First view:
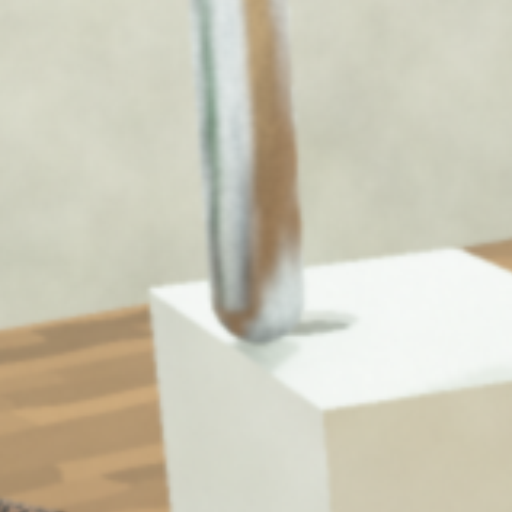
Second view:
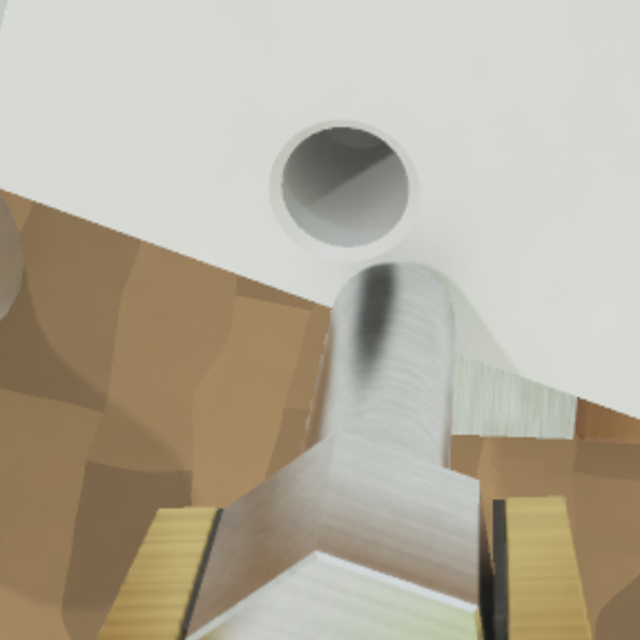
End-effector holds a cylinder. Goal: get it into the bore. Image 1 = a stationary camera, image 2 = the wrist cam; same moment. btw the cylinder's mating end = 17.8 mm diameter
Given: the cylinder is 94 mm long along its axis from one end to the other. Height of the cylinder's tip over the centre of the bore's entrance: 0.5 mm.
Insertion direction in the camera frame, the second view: [-0.04, -0.50, 0.86]
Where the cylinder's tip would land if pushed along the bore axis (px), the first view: (261, 345)
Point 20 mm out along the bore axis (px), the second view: (335, 248)
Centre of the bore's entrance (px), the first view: (304, 323)
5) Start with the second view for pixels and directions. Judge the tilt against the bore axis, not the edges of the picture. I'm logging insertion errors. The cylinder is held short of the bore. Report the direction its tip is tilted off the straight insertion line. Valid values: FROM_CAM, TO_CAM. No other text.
FROM_CAM
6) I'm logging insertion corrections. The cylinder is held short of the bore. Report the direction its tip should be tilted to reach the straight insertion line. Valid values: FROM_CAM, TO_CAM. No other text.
TO_CAM
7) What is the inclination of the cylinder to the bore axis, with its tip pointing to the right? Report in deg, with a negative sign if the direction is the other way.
1
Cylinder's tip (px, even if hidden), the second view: (396, 300)
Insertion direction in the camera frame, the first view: [0.05, 0.94, 0.34]
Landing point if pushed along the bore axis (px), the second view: (396, 298)
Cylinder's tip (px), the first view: (260, 342)
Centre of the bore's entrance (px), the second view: (344, 192)
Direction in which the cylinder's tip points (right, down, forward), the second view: [-0.02, -0.47, 0.88]
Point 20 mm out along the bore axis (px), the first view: (296, 220)
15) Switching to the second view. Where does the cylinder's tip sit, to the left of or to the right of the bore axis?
Right
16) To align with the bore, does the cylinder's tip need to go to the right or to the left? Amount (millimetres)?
Left, 9.1 mm
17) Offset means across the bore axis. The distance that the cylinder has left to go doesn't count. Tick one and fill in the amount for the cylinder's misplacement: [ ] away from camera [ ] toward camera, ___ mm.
Away from camera, 15.5 mm
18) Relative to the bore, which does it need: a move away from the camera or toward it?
toward
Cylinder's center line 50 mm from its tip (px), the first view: (242, 68)
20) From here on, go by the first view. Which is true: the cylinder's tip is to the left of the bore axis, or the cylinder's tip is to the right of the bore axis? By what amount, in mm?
Left, 8.6 mm
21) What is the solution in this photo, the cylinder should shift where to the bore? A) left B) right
B
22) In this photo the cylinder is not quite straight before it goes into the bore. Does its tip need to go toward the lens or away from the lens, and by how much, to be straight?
Away from the lens, 2°
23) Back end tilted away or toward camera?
away
